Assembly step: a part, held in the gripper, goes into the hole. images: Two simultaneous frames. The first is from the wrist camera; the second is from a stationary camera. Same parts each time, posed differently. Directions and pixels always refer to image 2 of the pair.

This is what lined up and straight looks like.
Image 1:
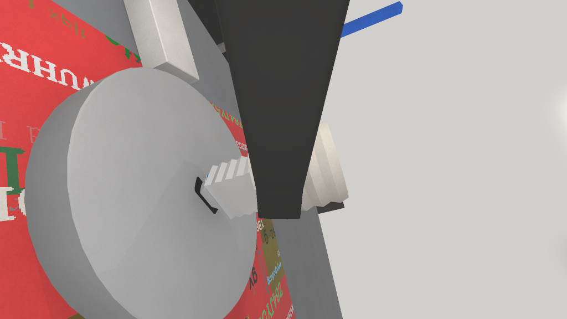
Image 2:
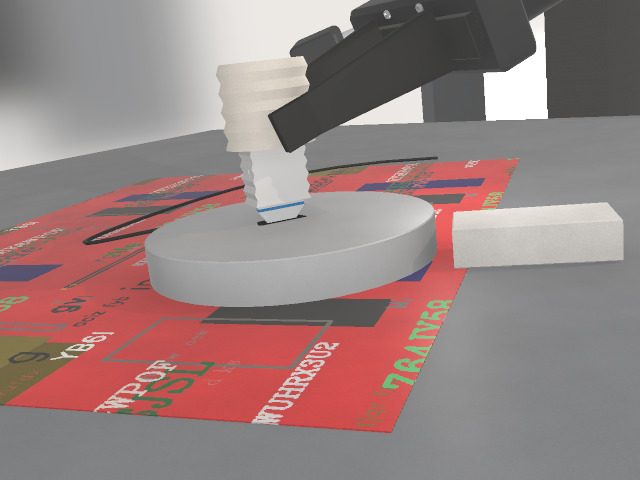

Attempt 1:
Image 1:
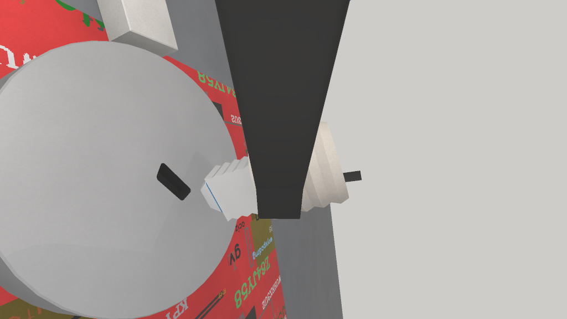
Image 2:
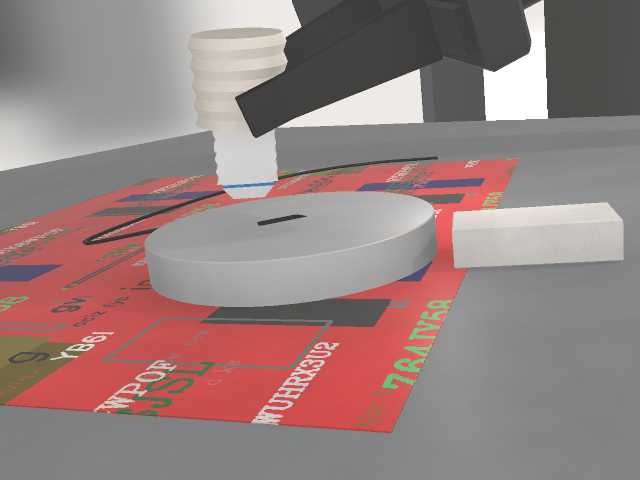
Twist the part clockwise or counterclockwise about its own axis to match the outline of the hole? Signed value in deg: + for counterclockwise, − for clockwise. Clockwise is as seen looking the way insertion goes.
20
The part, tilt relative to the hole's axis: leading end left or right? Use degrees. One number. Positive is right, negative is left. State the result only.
-3

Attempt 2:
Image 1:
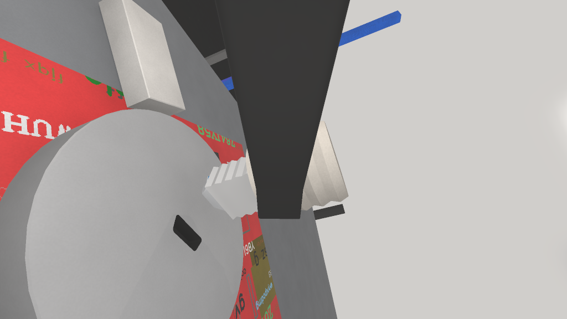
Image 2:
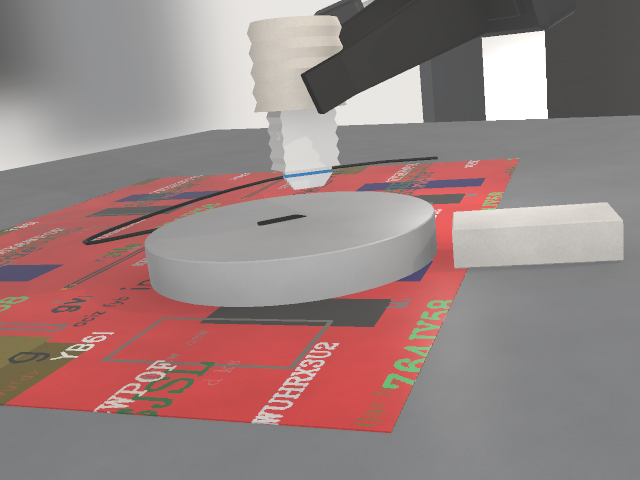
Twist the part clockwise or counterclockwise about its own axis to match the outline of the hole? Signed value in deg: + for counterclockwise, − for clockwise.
-1
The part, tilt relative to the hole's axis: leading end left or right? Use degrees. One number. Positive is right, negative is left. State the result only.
-2

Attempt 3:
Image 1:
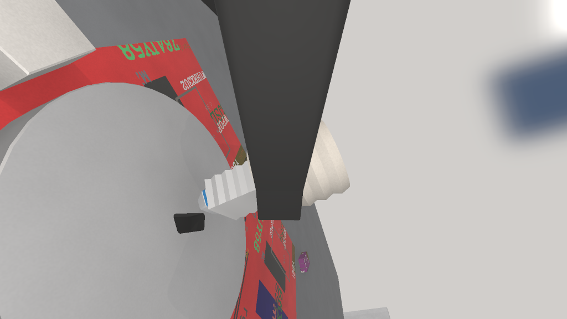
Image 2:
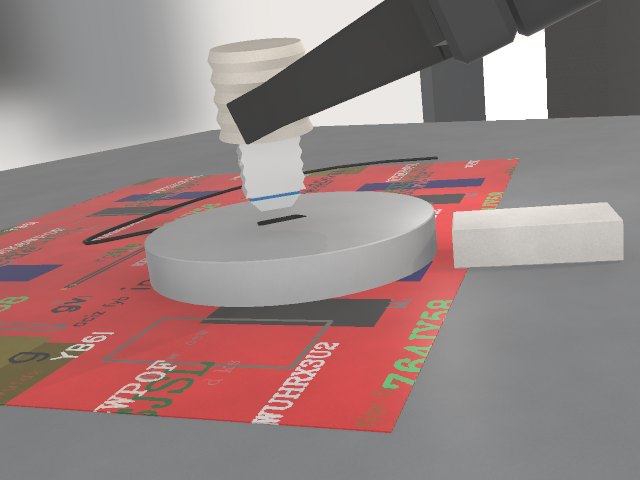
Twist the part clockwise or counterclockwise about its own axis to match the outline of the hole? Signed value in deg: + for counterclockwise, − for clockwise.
13
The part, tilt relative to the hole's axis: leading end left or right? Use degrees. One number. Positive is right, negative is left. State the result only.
0

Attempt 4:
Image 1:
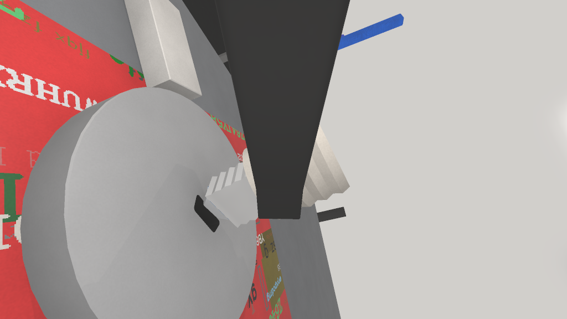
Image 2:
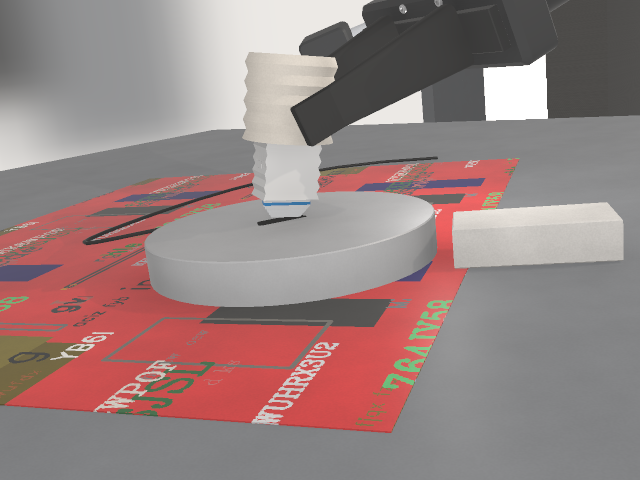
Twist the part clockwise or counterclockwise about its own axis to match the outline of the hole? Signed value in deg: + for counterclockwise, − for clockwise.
0
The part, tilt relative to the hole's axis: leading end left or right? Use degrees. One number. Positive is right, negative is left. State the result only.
-10
